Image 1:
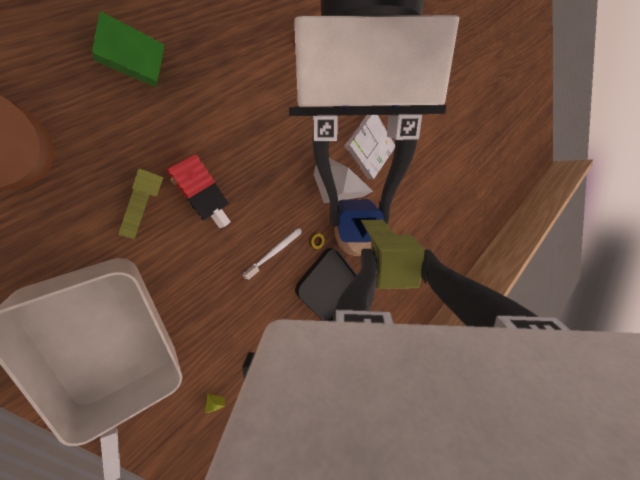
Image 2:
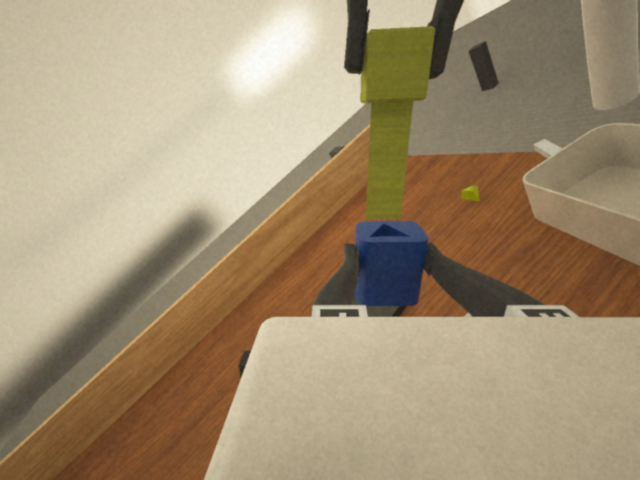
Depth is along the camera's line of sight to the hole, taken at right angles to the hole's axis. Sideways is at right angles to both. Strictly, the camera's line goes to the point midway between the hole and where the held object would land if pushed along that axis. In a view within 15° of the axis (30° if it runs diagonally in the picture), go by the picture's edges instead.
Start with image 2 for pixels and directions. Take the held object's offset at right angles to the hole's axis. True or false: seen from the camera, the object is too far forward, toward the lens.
True
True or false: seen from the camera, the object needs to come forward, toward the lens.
False
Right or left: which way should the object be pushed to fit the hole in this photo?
It should be pushed to the right.
